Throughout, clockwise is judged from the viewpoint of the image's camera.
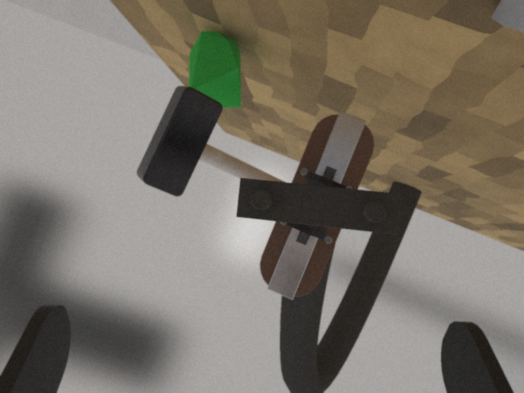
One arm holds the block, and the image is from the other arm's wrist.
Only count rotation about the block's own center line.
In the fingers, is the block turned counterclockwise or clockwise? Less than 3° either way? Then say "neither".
counterclockwise
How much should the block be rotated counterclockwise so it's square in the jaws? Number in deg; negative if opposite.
-16.3
